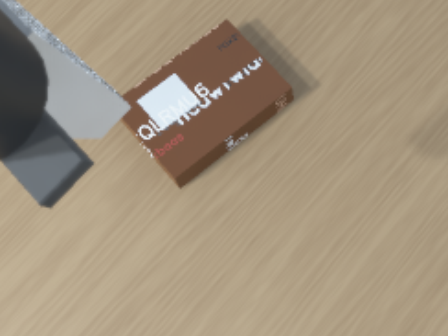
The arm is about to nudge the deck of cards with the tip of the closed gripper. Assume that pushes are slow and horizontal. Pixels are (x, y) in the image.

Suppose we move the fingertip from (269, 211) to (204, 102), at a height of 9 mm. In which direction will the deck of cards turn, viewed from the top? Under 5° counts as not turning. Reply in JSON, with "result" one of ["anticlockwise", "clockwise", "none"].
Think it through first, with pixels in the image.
In the image, it goes mostly up.
The center of mass is at (203, 102).
The push's line passes through the center of mass.
Pushing up, through the center of mass, slides it with almost no turn.
Answer: {"result": "none"}
